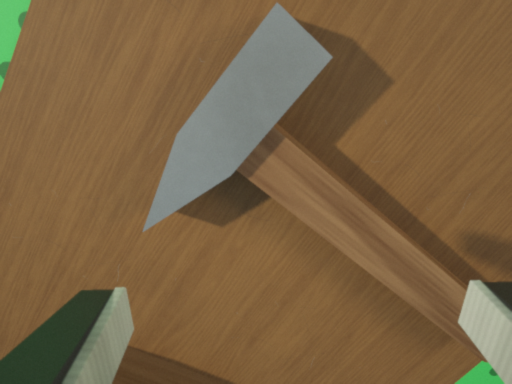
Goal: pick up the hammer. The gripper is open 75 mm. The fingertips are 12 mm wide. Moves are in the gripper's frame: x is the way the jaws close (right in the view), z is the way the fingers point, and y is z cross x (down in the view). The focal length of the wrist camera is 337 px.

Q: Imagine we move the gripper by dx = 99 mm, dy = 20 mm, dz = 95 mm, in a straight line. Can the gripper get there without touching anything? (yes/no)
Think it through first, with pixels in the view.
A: Path of the gripper's tip: [297, 304] to [465, 201]
Height above the table: 126 mm to 32 mm
Nothing is in the way.
Answer: yes
